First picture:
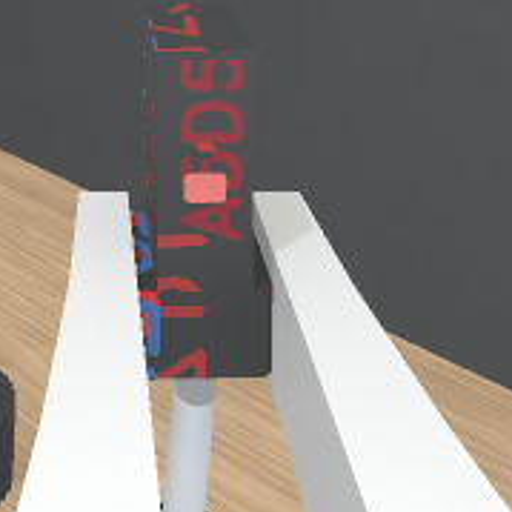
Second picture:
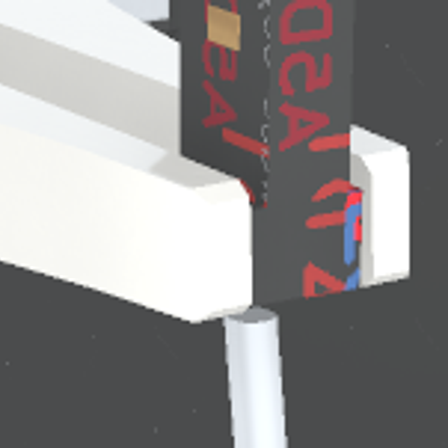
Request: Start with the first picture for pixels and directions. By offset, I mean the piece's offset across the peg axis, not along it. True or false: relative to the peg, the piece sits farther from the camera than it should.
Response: True

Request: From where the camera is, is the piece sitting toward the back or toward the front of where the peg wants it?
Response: back

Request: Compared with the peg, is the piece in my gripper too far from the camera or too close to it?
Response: It's too far from the camera.

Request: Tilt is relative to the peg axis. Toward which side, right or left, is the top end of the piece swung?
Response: left

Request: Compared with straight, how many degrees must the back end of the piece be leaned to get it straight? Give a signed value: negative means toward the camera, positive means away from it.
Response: -3°
